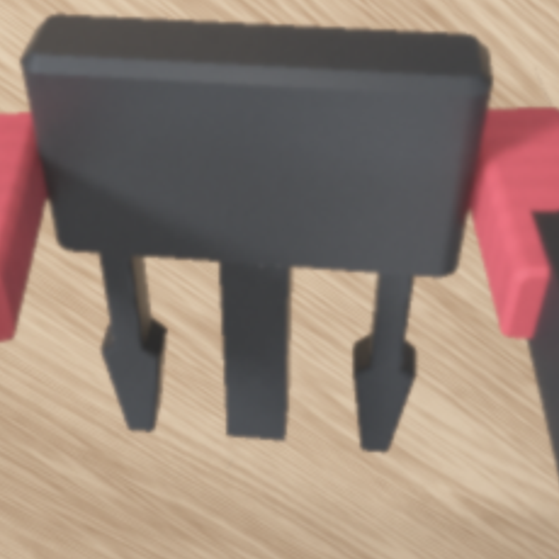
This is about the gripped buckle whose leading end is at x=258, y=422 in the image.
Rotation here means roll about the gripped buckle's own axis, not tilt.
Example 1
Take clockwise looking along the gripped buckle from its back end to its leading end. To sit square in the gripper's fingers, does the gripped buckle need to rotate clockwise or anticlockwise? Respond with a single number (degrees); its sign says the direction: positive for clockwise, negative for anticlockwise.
-6.5
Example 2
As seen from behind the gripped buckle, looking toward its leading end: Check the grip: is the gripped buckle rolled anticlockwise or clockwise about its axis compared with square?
Clockwise
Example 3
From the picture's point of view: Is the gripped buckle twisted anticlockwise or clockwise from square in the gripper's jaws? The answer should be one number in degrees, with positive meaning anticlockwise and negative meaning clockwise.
-6.5
